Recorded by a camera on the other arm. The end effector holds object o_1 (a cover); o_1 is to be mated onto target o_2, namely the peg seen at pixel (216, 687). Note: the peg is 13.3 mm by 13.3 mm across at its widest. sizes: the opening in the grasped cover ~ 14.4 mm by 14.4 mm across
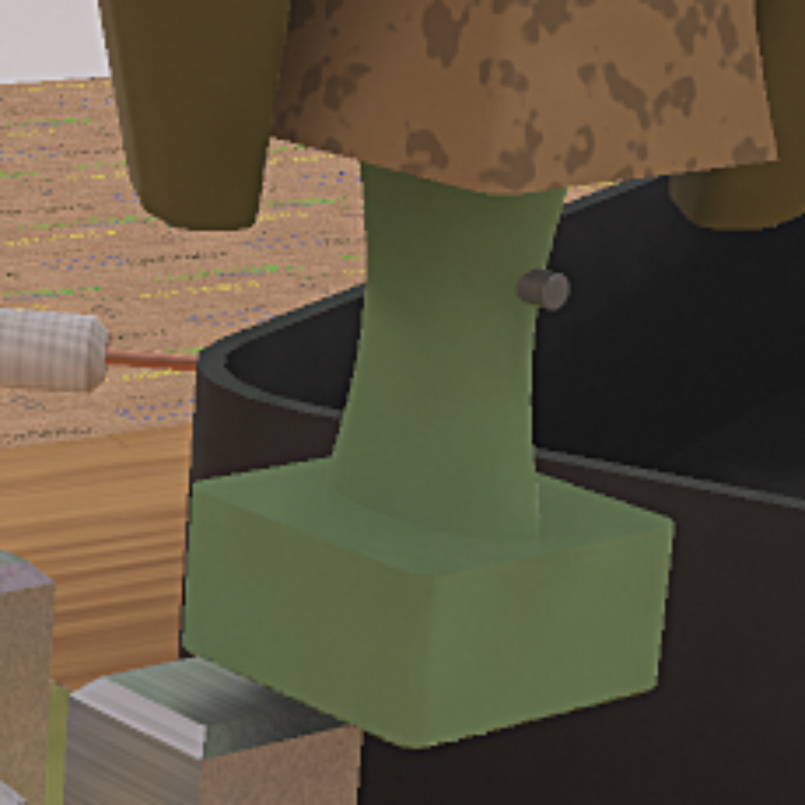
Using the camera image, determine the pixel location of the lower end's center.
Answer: (416, 667)

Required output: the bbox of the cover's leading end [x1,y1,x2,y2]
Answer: [171, 592, 666, 753]

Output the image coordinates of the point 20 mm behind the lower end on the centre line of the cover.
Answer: (443, 360)

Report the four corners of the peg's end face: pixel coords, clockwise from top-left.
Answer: (101, 676), (226, 650), (332, 697), (205, 727)

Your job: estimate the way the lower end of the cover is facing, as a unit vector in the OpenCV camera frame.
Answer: [-0.03, 0.94, 0.34]

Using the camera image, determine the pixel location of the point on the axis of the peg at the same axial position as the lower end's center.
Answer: (218, 653)

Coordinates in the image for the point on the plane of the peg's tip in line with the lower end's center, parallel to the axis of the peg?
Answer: (413, 701)

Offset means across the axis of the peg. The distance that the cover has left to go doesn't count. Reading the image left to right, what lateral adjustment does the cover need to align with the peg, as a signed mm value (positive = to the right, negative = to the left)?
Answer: -12 mm

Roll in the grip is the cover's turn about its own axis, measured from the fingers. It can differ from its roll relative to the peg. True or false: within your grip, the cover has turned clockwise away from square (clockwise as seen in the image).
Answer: False
